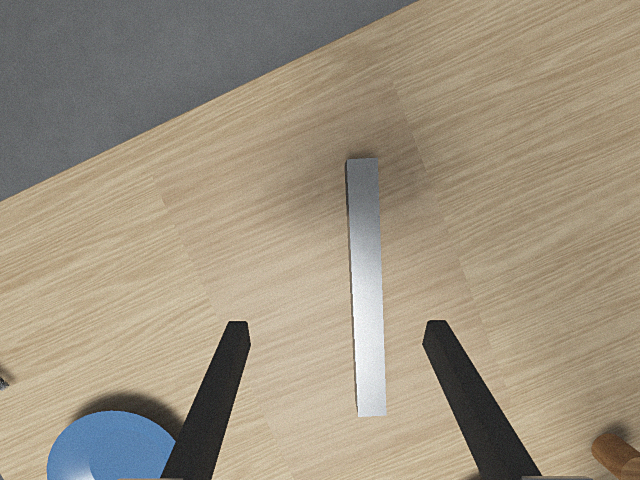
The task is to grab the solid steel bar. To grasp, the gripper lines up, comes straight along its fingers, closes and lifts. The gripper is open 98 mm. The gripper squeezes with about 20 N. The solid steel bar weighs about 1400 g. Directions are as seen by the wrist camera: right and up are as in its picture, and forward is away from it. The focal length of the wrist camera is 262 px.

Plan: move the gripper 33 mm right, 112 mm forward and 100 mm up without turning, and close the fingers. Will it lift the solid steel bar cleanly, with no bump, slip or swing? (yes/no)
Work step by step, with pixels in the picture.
Open fingertips: [313, 191] and [412, 191]
Their height above the table: 18 mm
Way in: clear.
The fingers overlap it by 10 mm from their tips.
Width at the pads: 30 mm
Once gripped, the pads press on it head-on.
Weight: about 1400 g
Center of mass: [365, 290]
That's more twist than the pads can resist.
Answer: no

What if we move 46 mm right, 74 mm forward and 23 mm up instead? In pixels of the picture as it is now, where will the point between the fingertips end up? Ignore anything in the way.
[385, 273]

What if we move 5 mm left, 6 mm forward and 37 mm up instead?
[327, 265]

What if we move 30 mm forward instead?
[333, 316]

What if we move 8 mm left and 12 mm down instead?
[322, 352]

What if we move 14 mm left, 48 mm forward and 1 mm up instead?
[314, 307]

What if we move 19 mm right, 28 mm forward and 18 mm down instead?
[362, 344]

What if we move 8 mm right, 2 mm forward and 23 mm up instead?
[351, 291]

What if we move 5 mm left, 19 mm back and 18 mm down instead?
[329, 382]
